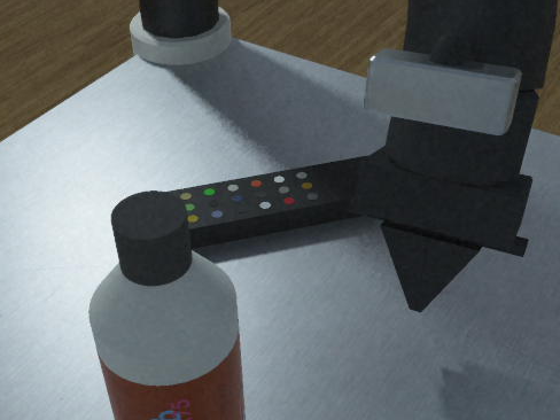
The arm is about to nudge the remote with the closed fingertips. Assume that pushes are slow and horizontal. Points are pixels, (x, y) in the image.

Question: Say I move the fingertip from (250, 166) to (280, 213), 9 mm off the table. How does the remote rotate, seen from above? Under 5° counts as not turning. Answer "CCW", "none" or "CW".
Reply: CCW
